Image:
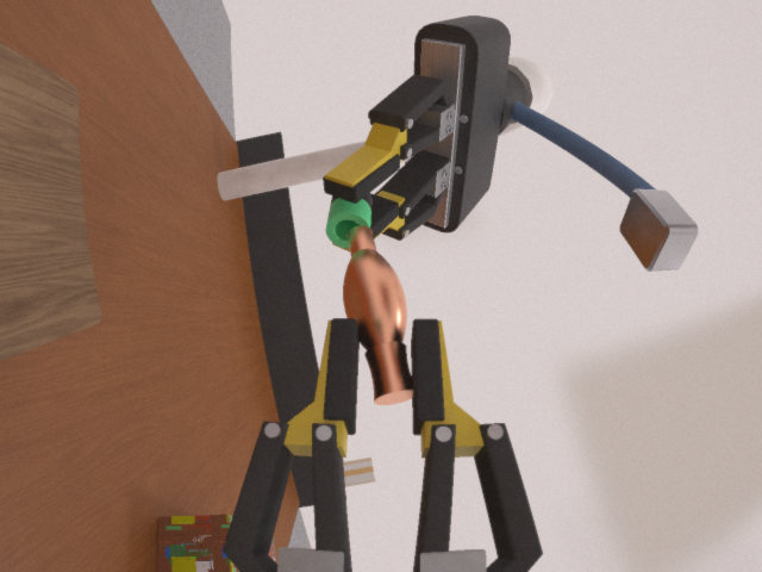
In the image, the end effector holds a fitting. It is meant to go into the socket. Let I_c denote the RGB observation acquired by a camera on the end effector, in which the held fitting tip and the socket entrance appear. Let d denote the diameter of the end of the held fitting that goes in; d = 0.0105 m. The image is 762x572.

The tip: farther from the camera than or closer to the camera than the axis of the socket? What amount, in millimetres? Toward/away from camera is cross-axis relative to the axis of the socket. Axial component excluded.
0.9 mm closer
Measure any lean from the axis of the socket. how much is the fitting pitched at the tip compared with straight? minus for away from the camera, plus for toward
+10.5°
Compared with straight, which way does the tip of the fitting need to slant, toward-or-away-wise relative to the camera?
Away from the camera
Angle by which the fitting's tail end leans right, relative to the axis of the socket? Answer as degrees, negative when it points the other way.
13.6
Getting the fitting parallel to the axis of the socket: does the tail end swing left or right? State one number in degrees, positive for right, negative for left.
-13.6
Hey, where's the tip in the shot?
x=359, y=233
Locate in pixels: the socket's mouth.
x=347, y=231
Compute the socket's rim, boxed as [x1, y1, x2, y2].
[334, 220, 361, 241]
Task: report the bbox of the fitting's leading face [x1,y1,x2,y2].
[347, 225, 371, 241]
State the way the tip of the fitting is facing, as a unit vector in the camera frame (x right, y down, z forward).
[-0.20, -0.83, 0.52]
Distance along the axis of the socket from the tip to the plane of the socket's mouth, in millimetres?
1.8 mm
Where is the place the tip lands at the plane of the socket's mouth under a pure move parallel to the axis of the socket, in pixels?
x=359, y=230
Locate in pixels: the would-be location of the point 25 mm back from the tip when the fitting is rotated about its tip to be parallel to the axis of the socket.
x=356, y=276
